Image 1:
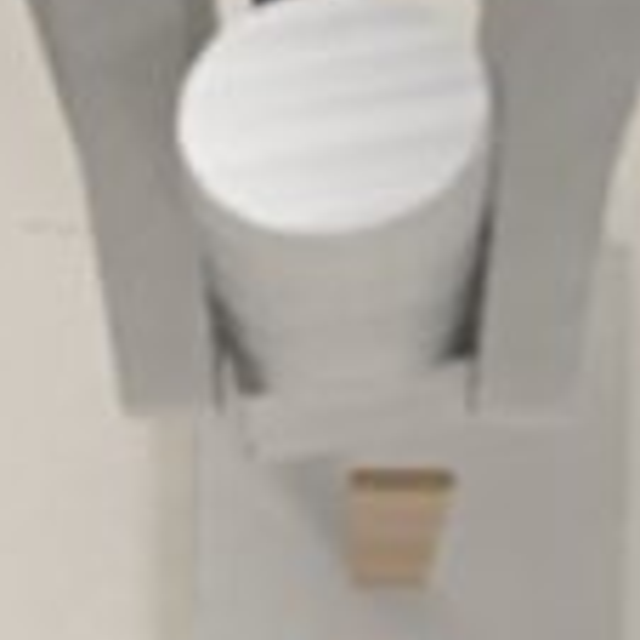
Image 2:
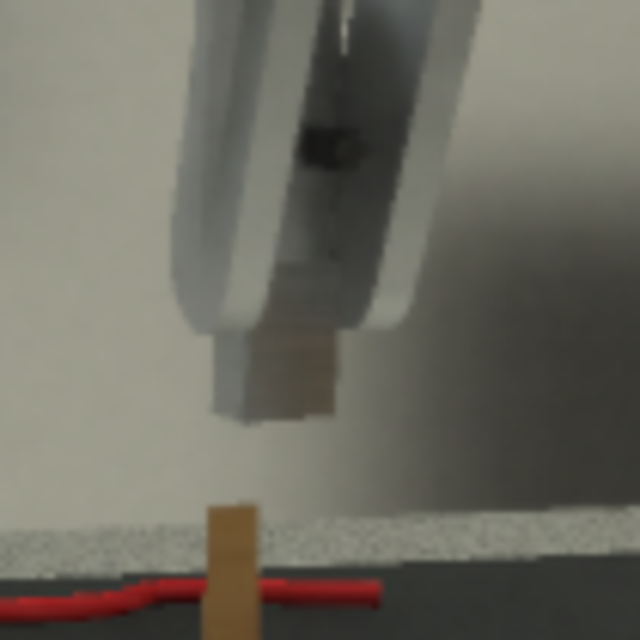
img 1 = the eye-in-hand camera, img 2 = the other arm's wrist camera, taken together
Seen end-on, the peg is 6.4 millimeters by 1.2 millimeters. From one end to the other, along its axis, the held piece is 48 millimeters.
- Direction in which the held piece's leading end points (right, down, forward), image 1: [0.01, -0.02, 1.00]

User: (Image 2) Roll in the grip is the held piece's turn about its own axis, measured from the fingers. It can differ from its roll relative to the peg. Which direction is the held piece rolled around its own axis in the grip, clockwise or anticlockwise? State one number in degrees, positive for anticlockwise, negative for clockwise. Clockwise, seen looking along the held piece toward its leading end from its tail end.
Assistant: +10

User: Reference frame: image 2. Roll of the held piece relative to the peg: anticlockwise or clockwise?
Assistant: Anticlockwise

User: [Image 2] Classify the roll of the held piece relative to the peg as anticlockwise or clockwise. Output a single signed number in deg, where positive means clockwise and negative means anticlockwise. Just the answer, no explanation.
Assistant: -10

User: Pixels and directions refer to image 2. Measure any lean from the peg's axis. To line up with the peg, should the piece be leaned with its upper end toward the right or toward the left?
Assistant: Its upper end should be leaned toward the left.
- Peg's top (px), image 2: (233, 505)
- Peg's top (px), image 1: (402, 479)
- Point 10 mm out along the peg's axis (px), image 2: (234, 416)
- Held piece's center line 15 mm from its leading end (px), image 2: (279, 280)
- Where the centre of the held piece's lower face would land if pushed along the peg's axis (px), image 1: (352, 413)
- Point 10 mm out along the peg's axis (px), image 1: (406, 455)
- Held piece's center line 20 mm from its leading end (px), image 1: (346, 294)

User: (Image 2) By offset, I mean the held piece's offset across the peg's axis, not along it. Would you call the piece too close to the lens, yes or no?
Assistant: Yes

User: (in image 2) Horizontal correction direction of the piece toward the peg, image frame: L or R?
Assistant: L

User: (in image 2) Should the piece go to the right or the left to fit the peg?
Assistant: It should go to the left.
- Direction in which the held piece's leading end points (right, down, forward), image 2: [-0.04, 0.97, 0.25]
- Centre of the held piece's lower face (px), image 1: (352, 383)
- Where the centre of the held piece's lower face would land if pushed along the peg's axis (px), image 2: (271, 510)
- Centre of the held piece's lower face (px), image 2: (273, 417)

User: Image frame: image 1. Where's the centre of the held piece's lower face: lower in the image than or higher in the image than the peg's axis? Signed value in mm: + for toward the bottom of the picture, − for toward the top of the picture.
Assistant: -3.9

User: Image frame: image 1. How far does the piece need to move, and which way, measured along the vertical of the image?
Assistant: 3.9 mm toward the bottom
